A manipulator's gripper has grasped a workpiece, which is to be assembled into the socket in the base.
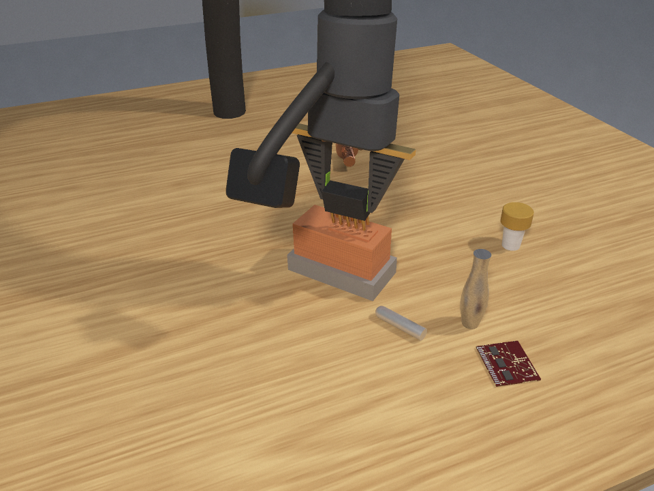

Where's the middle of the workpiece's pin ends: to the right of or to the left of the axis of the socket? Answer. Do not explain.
left
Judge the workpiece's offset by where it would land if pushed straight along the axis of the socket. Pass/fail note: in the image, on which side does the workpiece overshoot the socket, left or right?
Left
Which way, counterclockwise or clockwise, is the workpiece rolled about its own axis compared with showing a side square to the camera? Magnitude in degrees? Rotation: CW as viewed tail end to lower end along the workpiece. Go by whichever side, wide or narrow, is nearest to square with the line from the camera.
clockwise, 32°
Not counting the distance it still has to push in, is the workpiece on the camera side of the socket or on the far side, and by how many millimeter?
On the camera side, 4 mm.
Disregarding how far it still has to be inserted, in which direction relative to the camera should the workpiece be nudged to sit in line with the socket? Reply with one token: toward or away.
away
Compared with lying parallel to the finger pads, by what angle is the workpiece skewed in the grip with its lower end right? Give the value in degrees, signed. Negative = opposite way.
+2
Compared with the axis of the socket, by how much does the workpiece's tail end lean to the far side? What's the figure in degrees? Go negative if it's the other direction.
-9
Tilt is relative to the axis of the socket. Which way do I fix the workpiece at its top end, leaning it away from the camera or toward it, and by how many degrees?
Away from the camera, 9°
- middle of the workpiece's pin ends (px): (350, 223)
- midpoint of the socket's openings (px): (352, 228)
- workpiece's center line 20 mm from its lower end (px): (348, 206)
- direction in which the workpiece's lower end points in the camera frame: [0.14, 0.71, 0.69]
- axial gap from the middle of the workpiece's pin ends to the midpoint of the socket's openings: 9 mm
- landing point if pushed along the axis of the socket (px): (350, 230)
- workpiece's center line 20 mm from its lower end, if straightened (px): (350, 204)
